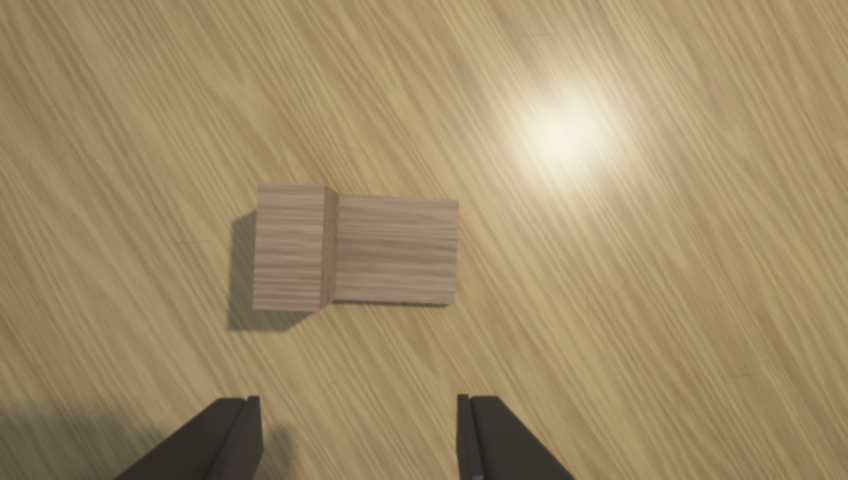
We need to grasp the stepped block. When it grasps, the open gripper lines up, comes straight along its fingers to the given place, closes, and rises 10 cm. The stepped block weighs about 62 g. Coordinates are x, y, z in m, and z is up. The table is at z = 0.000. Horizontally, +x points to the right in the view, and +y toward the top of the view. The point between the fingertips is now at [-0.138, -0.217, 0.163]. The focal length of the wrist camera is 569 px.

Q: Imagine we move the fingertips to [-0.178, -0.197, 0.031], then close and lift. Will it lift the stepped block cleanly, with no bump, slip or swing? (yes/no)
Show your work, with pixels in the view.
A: Open fingertips: [248, 278] and [339, 277]
Their height above the table: 0.031 m
Way in: clear.
The fingers overlap it by 0.028 m from their tips.
Width at the pads: 0.025 m
Once gripped, the pads press on it head-on.
Weight: about 62 g
Center of mass: [333, 247]
The pads can hold that.
Answer: yes

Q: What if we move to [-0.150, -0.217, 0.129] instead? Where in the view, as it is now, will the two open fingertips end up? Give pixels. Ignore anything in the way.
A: [250, 381] and [400, 380]

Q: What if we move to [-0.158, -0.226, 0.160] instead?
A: [165, 465] and [357, 462]

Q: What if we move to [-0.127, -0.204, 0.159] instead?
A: [321, 354] and [508, 353]

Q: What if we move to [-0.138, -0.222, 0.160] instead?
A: [265, 440] and [455, 438]

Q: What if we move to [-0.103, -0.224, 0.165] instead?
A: [437, 460] and [632, 458]
